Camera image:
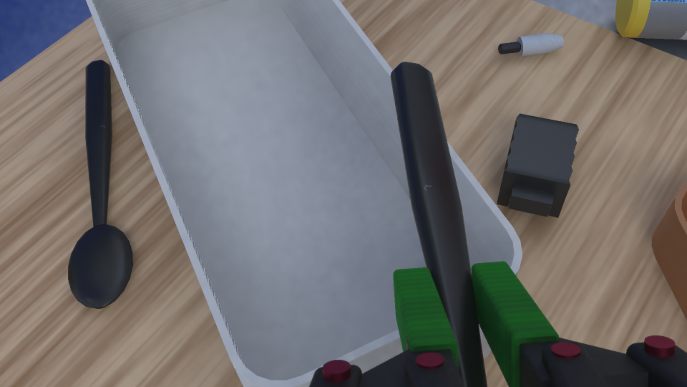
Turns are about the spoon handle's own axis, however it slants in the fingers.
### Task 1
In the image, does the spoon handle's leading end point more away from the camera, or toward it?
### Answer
away
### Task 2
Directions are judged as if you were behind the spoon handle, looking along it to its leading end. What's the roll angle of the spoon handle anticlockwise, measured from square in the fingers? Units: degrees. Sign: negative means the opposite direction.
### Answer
-16.5
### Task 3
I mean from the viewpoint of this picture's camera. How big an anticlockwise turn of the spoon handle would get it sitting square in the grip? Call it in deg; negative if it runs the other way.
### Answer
16.5
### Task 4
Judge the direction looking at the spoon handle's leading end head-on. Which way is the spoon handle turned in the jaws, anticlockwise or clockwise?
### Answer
anticlockwise
